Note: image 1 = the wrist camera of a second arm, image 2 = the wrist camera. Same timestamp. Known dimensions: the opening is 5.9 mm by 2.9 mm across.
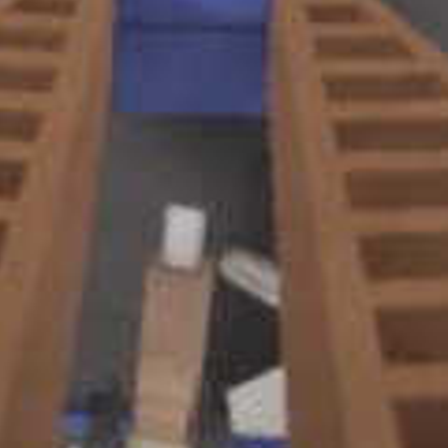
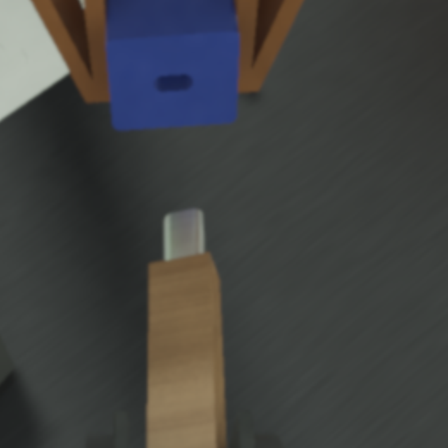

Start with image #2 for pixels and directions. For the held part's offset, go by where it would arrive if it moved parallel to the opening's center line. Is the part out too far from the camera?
Yes

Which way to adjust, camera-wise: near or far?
Near.

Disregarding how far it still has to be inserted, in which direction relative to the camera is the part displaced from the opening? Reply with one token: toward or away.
away

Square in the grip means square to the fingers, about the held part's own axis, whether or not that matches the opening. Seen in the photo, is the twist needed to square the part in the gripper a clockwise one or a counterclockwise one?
It's a clockwise twist.

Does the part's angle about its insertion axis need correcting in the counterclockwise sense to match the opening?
No.

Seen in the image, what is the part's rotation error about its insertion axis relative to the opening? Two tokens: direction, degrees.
anticlockwise 14

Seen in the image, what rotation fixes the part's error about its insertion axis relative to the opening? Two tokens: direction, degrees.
clockwise 14

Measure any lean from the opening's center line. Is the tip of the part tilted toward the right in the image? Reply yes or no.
yes

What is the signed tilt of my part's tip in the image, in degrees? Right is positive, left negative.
2°

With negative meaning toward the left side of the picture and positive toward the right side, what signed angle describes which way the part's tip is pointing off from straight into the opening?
+2°

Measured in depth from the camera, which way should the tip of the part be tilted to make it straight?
Away from the camera

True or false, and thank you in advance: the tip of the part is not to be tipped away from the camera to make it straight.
False
